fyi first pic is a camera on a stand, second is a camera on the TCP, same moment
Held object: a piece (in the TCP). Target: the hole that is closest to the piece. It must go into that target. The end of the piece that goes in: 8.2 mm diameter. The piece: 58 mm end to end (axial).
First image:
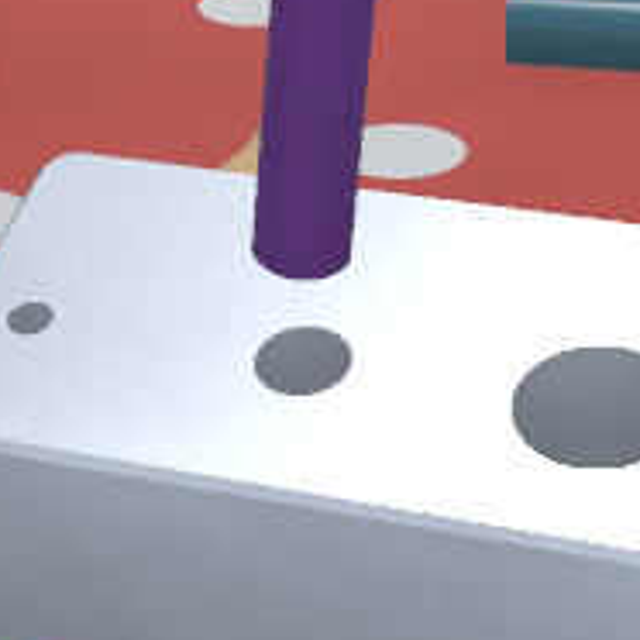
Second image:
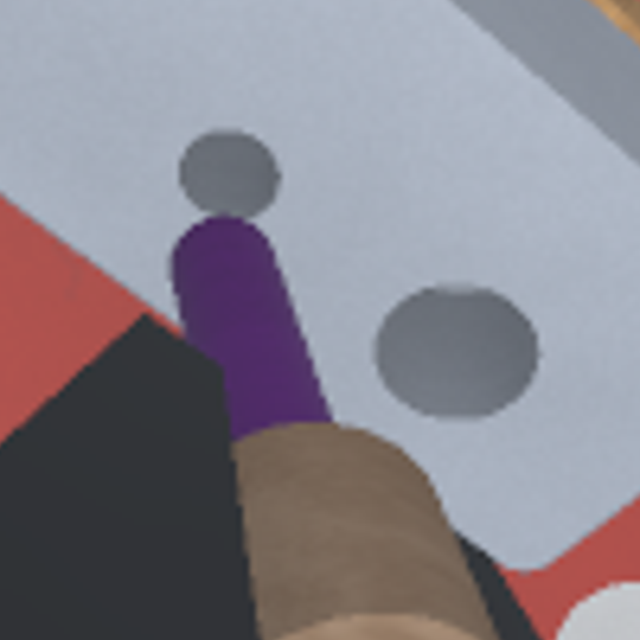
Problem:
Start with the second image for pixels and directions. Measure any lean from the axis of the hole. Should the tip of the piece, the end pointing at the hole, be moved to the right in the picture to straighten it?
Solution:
Yes
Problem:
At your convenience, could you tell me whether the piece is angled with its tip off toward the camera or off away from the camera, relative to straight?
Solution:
Away
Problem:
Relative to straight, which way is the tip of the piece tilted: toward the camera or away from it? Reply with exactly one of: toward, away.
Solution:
away
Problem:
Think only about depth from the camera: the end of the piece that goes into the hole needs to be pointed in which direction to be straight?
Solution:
Toward the camera
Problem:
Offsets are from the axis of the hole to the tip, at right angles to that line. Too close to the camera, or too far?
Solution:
Too far.
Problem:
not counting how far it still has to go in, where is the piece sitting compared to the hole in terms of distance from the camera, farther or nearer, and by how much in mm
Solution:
farther, 0.7 mm
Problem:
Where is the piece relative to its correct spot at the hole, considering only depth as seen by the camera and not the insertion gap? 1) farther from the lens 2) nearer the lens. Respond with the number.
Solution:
1
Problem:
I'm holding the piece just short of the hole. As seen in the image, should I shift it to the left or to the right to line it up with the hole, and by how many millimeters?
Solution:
To the left, 1.1 mm
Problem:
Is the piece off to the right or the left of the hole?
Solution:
It's off to the right.
